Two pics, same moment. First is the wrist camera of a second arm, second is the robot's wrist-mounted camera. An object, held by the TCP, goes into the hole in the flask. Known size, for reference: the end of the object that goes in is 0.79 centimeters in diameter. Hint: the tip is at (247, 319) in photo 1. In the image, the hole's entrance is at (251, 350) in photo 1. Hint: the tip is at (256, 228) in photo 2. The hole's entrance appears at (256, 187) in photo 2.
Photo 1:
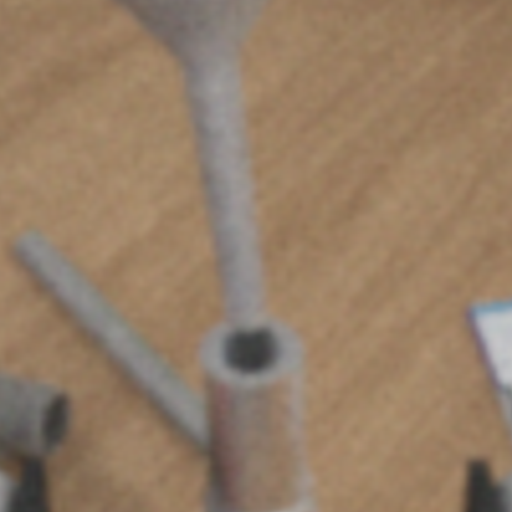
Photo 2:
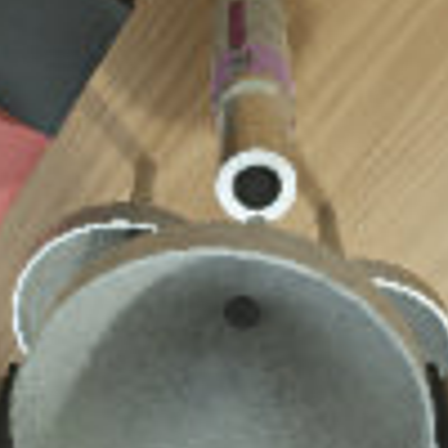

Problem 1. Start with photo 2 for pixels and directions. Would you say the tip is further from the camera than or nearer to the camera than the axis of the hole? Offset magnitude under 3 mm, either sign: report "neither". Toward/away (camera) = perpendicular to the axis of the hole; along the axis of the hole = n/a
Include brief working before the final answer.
Photo 2: tip at (256, 228), hole at (256, 187)
Photo 1: tip at (247, 319), hole at (251, 350)
Let g be the gap along the axis, d the offset away from photo 2's camera, and s the offset to the right in photo 2
s ≈ -0.4 mm
In photo 2 it looks 8.1 mm out along the axis: 0.46 g + 0.89 d = 8.1
In photo 1 it looks 4.7 mm out along the axis: 0.75 g - 0.66 d + 0.02 s = 4.7
Solving: g = 9.8 mm, d = 4.0 mm
Final answer: further
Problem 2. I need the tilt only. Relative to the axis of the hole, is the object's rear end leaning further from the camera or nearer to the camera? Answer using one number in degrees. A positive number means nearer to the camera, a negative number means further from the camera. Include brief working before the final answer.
If it were straight, the object would be seen about 30° from end-on
It's seen about 20° from end-on
Its rear end leans 30 - 20 = 10° nearer to the camera, so its tip points further from the camera
Final answer: 10
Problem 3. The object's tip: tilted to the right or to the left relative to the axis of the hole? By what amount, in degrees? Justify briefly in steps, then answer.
Tip at (256, 228)
50 mm back along its center line: (238, 335)
If it were straight, that would be at (264, 379)
The difference has a component of 22.7 px to the left
At about 6.09 px/mm, that's 22.7 / 6.09 = 3.7 mm
Its rear end leans asin(3.7 / 50) = 4° that way, so its tip points to the right
Final answer: 4 deg right
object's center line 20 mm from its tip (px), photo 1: (229, 199)
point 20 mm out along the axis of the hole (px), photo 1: (245, 248)
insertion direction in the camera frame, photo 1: [0.04, 0.66, 0.75]
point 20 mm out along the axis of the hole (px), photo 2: (259, 236)
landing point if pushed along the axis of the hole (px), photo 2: (255, 205)
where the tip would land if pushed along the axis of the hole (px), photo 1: (250, 367)
